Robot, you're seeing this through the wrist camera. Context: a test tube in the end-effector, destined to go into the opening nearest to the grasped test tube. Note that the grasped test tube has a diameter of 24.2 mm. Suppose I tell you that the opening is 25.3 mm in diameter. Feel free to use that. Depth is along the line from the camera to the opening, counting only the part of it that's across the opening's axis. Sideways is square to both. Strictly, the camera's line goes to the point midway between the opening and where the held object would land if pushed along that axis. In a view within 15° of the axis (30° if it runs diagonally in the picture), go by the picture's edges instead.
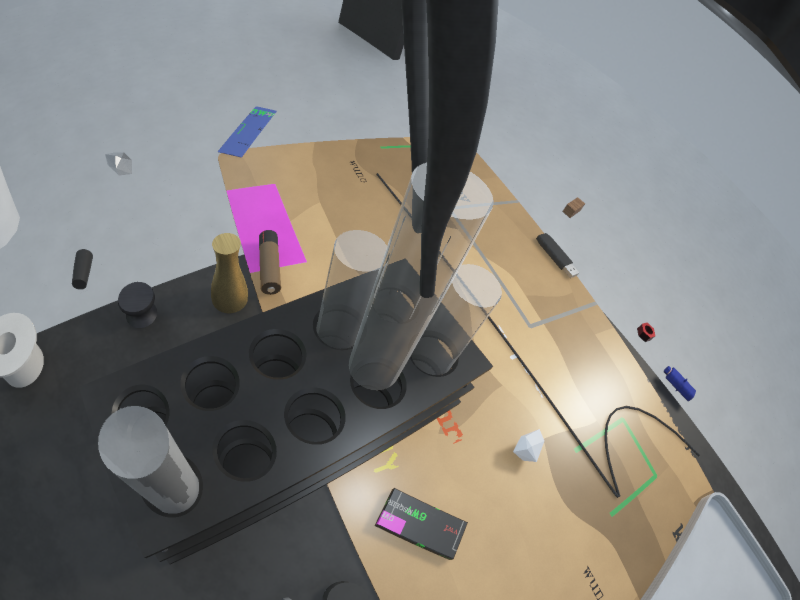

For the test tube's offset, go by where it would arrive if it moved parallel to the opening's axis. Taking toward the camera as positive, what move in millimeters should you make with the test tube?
-3.2 mm
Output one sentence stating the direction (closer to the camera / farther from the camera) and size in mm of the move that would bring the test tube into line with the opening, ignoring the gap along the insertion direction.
Move it 3.2 mm farther from the camera.
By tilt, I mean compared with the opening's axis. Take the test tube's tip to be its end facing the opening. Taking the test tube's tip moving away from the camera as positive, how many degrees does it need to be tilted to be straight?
-2°
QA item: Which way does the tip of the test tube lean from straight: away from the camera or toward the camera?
The tip leans 2° away from the camera.
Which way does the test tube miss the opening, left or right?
left
